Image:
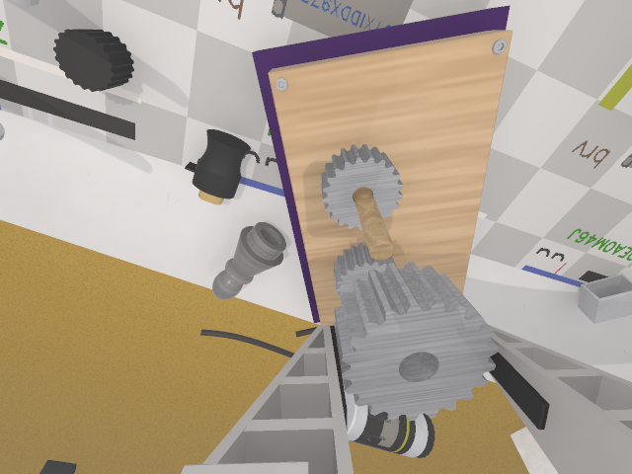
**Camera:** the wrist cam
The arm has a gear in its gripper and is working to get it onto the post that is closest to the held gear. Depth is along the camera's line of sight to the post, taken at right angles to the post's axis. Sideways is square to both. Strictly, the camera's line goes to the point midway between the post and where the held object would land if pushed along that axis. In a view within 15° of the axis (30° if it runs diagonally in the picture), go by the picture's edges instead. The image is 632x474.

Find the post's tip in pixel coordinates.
(382, 252)
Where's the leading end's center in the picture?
(396, 317)
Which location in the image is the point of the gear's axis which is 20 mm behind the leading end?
(418, 366)
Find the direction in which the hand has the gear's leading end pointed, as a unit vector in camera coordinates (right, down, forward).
[-0.03, -0.38, 0.92]
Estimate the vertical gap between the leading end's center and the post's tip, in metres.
0.0246 m
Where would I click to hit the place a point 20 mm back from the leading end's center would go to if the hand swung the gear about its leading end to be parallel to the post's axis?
(415, 376)
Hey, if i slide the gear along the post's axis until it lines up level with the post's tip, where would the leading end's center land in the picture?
(380, 268)
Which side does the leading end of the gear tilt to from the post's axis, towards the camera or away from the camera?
Away
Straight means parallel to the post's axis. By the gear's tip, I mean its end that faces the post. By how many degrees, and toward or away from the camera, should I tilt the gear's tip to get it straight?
11 degrees, toward the camera.
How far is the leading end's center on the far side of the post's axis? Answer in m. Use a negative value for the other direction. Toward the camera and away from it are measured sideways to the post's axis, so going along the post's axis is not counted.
0.0075
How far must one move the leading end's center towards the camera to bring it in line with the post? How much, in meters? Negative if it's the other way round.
0.0075
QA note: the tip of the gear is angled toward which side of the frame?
Left
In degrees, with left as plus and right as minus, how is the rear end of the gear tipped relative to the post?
-5°
